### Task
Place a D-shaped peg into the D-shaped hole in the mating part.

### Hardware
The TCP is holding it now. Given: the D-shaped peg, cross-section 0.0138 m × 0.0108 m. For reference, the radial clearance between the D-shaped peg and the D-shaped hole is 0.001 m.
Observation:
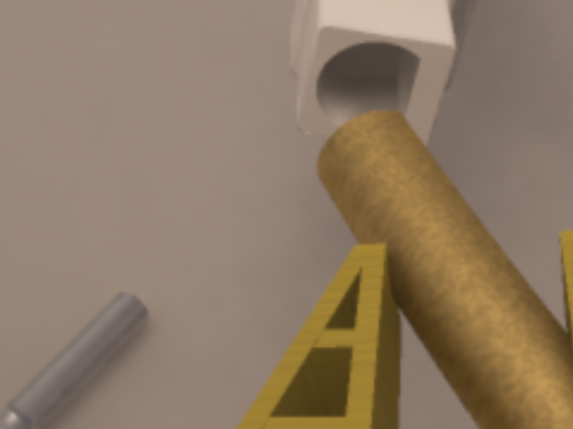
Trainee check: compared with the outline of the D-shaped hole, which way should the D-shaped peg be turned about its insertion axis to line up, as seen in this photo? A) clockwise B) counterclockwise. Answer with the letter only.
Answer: A
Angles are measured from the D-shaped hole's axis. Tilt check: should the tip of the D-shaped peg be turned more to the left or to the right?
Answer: right
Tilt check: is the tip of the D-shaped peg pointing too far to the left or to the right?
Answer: left
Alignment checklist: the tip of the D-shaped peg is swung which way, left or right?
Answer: left
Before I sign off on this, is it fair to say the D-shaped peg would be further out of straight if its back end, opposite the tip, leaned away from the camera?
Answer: Yes
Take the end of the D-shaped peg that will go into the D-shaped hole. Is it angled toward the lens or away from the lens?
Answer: Toward the lens
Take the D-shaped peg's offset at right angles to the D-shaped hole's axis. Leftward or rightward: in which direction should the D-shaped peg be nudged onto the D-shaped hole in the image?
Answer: Rightward
